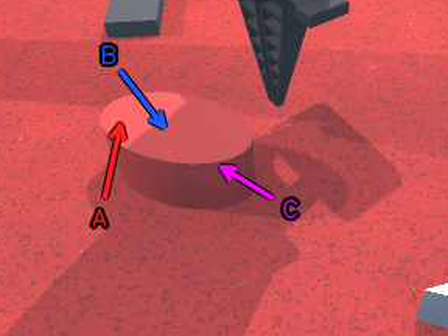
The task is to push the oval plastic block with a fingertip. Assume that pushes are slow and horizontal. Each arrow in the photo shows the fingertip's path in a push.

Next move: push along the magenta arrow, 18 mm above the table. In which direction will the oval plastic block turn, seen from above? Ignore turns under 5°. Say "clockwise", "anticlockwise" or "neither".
neither
